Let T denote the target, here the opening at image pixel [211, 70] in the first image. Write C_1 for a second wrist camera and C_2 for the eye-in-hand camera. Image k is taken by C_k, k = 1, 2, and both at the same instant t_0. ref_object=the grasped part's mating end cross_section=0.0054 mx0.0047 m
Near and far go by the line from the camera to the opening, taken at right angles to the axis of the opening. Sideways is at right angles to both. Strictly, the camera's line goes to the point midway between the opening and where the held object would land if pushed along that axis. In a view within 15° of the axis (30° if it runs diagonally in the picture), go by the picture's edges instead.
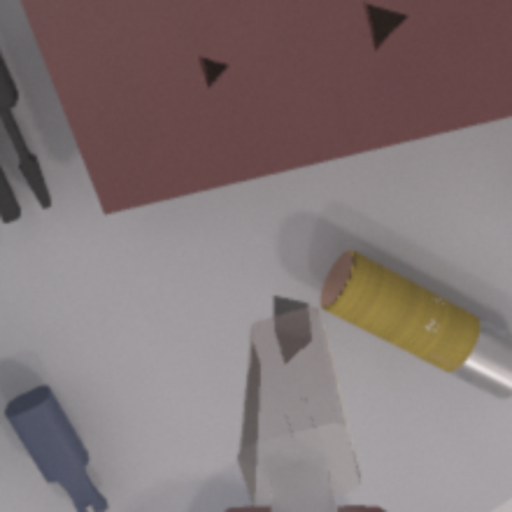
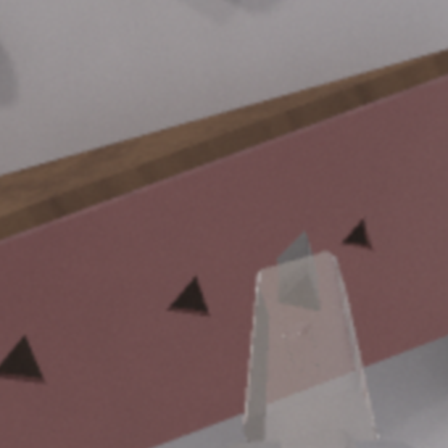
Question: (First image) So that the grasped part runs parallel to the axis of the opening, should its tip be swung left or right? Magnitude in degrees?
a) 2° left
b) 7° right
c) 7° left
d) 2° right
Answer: b

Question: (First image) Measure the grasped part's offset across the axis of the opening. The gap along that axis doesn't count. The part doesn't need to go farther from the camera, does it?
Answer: No, it doesn't.

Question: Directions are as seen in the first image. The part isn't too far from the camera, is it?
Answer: Yes, it is.

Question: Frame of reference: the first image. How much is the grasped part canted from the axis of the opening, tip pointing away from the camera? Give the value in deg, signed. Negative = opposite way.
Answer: 11

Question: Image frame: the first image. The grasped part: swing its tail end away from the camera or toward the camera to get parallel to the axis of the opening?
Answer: Away

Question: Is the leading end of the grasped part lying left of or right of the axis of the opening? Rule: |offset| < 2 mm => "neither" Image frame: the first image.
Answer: Right

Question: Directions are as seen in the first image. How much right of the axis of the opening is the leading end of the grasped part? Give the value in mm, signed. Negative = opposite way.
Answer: 29.6
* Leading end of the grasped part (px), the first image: (287, 308)
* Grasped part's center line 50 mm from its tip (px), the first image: (298, 458)
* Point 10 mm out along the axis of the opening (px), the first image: (198, 87)
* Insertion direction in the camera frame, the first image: [0.19, -0.61, 0.77]
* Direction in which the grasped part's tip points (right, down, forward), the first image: [-0.01, -0.52, 0.85]
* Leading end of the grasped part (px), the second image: (299, 251)
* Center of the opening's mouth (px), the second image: (359, 237)
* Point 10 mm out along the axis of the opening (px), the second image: (374, 251)
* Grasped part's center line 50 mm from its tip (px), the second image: (311, 428)
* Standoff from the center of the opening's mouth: 62.4 mm
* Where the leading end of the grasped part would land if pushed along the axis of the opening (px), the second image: (219, 161)
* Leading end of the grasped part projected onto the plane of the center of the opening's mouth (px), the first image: (345, 158)

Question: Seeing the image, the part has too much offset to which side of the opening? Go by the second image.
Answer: The left

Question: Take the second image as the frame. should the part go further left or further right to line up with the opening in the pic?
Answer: further right

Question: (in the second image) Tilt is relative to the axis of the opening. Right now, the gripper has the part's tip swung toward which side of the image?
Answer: Right

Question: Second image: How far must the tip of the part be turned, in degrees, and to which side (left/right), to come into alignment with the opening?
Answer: 11 degrees, left
